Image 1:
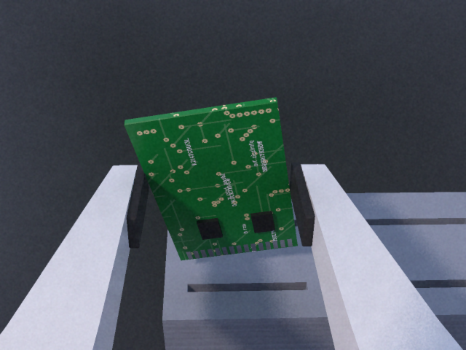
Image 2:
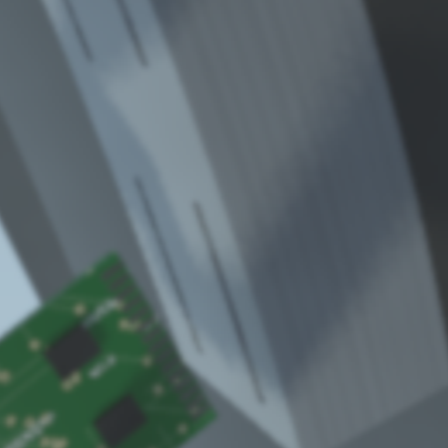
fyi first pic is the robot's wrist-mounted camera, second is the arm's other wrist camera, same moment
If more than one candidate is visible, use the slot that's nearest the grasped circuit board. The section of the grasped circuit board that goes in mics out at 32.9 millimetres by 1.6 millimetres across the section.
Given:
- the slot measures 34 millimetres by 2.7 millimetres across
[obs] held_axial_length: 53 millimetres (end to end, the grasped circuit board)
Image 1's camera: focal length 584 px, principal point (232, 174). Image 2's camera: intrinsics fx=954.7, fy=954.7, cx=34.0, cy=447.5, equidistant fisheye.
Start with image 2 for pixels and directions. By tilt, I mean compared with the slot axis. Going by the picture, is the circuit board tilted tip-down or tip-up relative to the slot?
tip-up
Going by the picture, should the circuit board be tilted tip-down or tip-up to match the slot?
tip-down
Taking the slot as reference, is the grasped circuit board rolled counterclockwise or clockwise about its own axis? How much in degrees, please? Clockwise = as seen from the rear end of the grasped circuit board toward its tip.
0°
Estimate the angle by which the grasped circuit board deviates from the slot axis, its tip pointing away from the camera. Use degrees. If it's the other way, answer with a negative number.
0
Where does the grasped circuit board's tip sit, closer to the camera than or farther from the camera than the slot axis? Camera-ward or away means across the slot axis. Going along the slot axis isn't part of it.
Farther
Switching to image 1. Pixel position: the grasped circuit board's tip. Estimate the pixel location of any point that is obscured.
(238, 251)
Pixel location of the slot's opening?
(247, 287)
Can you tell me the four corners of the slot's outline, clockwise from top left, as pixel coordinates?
(187, 284), (306, 282), (307, 289), (187, 292)
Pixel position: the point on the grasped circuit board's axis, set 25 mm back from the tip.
(223, 195)
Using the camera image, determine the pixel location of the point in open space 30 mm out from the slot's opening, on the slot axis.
(252, 214)
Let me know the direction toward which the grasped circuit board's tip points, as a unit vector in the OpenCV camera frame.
[0.16, 0.65, 0.74]
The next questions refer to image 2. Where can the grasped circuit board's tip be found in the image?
(168, 336)
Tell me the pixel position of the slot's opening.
(231, 307)
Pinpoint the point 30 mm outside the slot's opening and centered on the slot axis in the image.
(47, 397)
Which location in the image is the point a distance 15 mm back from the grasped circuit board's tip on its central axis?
(91, 397)
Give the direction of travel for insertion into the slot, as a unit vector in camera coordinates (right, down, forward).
[0.89, -0.45, 0.05]
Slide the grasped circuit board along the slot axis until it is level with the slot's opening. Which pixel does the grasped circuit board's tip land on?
(220, 311)
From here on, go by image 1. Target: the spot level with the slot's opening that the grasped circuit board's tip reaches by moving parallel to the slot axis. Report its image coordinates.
(237, 271)
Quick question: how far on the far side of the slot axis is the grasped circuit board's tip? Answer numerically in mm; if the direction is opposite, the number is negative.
5.3
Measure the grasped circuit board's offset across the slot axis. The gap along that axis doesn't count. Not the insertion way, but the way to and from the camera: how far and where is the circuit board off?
5.3 mm too far from the camera
